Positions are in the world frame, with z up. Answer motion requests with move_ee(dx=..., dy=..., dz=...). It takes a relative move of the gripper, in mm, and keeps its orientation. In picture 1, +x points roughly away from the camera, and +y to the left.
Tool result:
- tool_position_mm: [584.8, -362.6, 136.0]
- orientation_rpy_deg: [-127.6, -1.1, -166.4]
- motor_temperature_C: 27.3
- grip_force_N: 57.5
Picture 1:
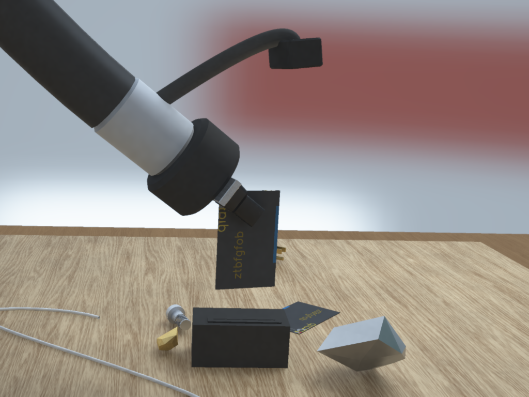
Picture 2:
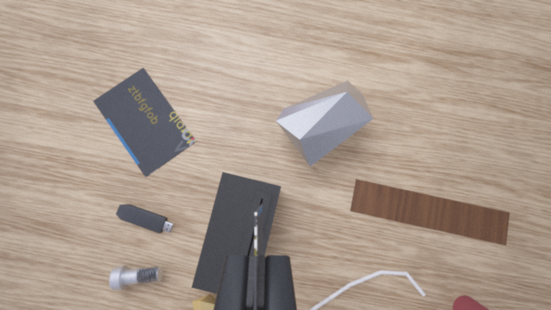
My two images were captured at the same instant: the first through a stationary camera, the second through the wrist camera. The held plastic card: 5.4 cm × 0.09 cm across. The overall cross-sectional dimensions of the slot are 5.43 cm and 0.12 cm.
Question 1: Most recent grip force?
57.5 N
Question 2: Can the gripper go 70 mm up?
move_ee(dx=0.0, dy=0.0, dz=70.0)
